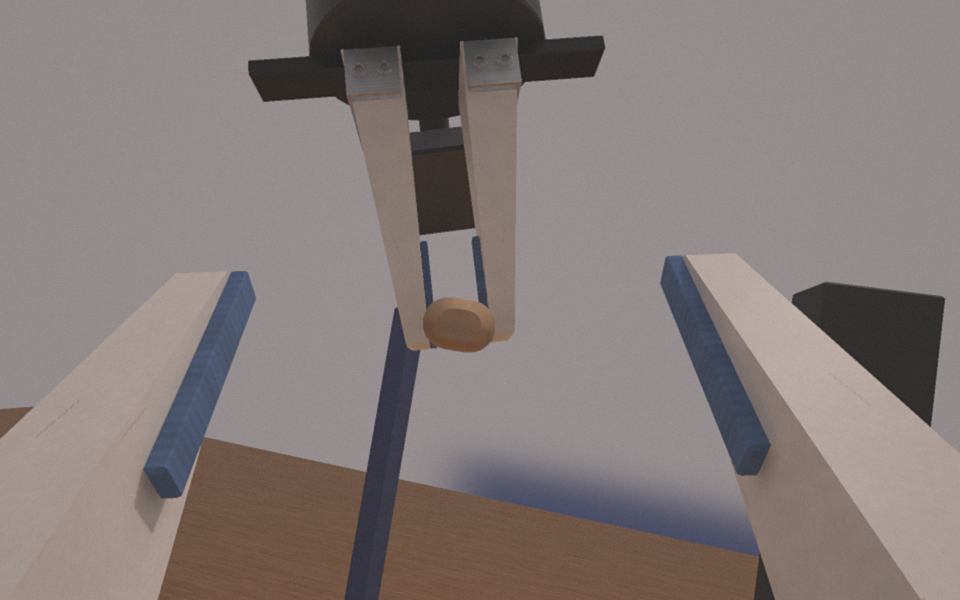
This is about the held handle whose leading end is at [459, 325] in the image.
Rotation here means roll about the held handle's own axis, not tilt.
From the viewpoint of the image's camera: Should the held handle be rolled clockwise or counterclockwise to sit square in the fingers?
counterclockwise
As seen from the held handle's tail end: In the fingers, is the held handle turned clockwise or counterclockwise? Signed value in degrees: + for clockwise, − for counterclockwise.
-15
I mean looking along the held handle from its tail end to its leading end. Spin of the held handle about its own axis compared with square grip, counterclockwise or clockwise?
counterclockwise
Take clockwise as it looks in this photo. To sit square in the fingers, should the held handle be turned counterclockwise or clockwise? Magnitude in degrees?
counterclockwise, 15°
